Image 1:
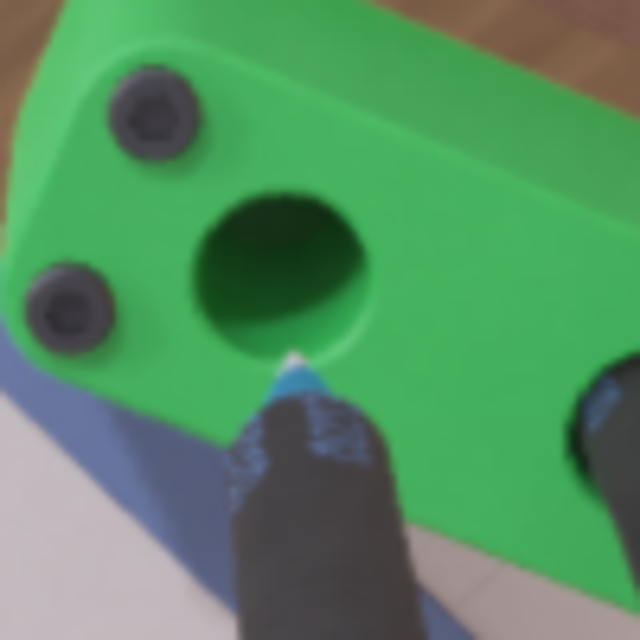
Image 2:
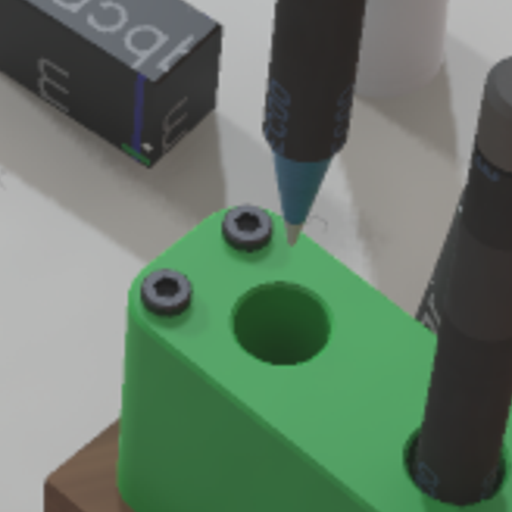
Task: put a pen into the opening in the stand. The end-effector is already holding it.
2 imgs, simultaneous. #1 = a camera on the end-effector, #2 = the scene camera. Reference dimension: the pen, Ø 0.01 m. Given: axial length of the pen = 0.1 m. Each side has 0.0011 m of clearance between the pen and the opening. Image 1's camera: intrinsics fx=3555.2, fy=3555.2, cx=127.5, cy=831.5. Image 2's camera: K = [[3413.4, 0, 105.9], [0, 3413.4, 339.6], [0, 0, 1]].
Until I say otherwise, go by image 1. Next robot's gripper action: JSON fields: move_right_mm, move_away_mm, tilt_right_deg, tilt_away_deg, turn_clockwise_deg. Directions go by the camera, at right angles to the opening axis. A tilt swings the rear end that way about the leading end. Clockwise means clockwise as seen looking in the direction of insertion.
{"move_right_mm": 0.0, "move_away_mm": -0.4, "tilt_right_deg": 0, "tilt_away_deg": 0, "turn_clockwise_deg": 0}
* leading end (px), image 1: (294, 362)
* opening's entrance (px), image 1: (283, 281)
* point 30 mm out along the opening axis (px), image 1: (303, 419)
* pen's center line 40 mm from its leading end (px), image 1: (325, 584)
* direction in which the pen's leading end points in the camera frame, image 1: [0.00, -0.43, 0.90]
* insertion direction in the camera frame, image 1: [0.00, -0.43, 0.91]
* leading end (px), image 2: (291, 242)
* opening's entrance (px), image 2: (282, 323)
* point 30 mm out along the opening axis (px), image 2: (300, 172)
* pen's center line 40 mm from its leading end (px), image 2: (318, 22)
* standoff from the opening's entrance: 17.0 mm
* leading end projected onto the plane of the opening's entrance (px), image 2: (281, 326)
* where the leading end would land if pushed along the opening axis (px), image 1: (283, 287)
